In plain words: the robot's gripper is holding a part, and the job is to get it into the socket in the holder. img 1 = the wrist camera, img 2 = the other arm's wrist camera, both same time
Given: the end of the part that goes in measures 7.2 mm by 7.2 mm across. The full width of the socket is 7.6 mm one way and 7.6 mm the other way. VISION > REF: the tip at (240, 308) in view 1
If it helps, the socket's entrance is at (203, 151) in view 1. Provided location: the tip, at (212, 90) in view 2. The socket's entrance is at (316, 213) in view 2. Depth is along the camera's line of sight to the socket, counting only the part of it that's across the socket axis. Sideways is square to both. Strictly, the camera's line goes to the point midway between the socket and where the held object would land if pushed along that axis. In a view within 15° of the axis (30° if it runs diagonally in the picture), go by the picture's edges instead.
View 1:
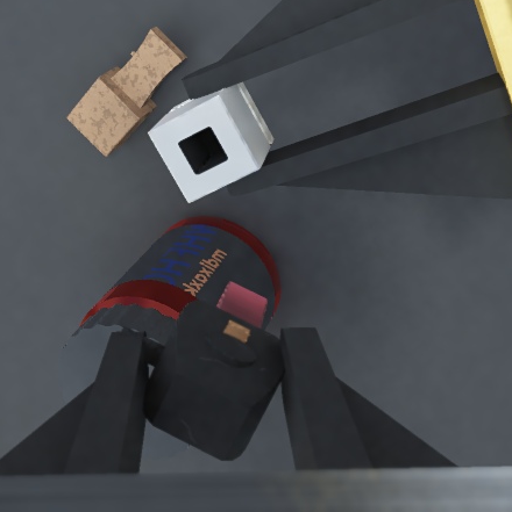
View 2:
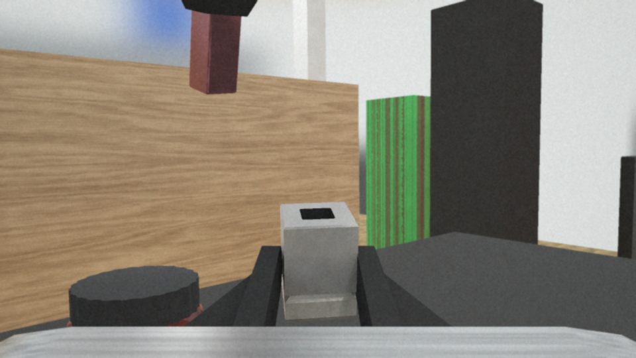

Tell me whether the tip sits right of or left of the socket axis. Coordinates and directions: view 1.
right
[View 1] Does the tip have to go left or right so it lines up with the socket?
left
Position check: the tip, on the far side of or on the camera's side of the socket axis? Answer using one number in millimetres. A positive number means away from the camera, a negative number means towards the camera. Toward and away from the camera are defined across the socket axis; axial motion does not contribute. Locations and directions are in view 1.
11.5
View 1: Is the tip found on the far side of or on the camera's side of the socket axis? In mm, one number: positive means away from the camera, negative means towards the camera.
11.5
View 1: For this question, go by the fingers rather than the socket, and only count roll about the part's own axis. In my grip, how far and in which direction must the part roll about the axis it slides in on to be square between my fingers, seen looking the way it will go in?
26.2° counterclockwise
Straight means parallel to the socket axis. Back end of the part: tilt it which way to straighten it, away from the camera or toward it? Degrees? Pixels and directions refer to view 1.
Away from the camera, 9.3°
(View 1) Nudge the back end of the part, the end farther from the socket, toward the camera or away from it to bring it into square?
Away from it
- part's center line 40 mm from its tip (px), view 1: (202, 411)
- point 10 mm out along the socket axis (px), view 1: (191, 166)
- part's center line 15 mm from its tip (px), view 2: (216, 13)
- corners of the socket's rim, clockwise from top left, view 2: (299, 208), (330, 207), (335, 218), (302, 220)
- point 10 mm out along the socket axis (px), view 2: (317, 171)
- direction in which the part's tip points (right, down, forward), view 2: [-0.13, 0.92, 0.36]
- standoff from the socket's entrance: 28.4 mm
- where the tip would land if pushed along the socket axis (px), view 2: (220, 219)
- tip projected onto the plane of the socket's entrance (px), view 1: (263, 243)
